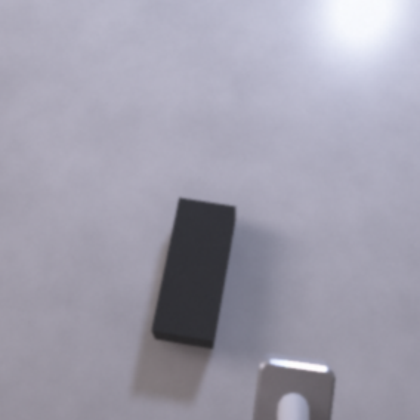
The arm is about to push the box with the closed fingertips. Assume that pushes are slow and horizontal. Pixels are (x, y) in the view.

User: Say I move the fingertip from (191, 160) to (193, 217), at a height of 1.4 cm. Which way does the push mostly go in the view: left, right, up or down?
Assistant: down

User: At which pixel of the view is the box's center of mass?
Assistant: (195, 272)

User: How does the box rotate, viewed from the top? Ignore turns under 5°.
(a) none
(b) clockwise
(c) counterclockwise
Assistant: a
